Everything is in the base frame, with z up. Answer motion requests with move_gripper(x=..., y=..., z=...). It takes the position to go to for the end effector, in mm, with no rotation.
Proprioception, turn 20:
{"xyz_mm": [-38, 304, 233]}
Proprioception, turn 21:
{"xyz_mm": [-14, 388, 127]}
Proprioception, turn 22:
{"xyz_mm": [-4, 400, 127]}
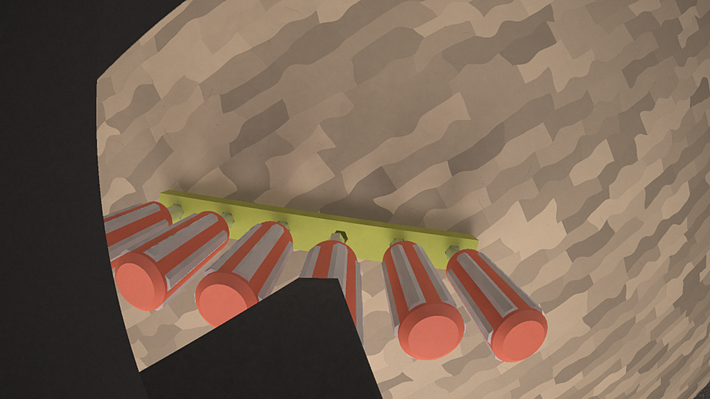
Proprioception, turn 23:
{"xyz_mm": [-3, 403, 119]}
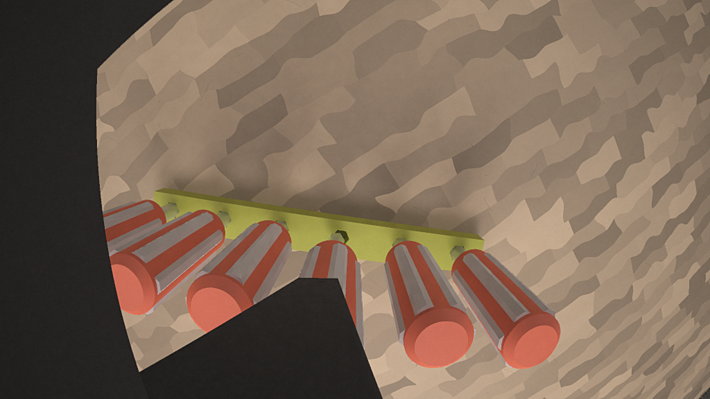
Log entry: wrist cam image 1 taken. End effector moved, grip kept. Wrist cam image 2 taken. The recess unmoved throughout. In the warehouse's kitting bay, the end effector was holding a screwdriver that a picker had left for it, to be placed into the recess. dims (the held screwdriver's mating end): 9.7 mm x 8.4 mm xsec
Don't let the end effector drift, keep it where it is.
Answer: move_gripper(x=-3, y=403, z=119)

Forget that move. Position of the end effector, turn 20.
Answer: [-38, 304, 233]
